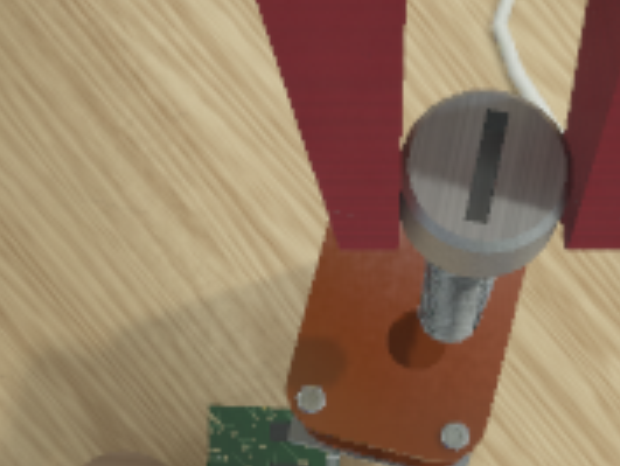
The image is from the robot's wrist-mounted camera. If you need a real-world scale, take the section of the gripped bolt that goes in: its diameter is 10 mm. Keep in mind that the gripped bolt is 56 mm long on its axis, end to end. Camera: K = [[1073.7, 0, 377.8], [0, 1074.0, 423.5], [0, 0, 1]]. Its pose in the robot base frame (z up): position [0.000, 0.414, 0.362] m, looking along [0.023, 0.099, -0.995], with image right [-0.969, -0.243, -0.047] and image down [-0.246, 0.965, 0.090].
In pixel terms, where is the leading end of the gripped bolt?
(449, 313)

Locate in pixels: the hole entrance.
(416, 340)

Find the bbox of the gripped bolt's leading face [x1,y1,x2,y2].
[419, 285, 479, 343]

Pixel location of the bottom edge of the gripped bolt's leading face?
(449, 343)

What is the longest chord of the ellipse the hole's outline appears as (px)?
60

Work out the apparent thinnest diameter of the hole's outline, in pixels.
59

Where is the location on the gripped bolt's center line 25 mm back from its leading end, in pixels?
(462, 261)

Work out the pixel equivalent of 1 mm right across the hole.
5.3

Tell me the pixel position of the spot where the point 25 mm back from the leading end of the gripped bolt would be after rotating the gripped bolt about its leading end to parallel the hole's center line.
(461, 277)

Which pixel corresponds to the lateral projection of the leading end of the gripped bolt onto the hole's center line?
(423, 305)

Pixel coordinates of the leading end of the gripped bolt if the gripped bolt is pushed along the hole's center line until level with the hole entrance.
(438, 347)

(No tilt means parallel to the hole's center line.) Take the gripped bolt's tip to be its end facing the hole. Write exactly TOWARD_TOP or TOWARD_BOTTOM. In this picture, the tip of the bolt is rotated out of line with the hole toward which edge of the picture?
TOWARD_BOTTOM

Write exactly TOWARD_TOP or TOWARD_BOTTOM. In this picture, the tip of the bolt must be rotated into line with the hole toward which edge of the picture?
TOWARD_TOP

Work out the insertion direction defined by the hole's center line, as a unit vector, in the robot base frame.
[0.00, 0.19, -0.98]

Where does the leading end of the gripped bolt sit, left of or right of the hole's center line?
Right

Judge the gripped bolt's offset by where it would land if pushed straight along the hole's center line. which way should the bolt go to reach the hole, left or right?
left

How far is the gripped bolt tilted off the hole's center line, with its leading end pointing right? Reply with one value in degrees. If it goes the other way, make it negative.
0

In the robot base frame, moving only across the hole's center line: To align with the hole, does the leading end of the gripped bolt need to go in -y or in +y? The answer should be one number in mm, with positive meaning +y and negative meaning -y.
-0.3

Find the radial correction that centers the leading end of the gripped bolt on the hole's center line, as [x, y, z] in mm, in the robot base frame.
[4.3, -0.3, -0.1]

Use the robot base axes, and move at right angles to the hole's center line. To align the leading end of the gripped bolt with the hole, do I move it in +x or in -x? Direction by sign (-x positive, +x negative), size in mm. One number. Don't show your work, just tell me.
-4.3

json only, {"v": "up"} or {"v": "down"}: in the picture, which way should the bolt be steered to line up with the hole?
{"v": "up"}

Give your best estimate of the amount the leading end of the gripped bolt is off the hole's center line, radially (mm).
4.3

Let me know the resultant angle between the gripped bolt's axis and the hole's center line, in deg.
5
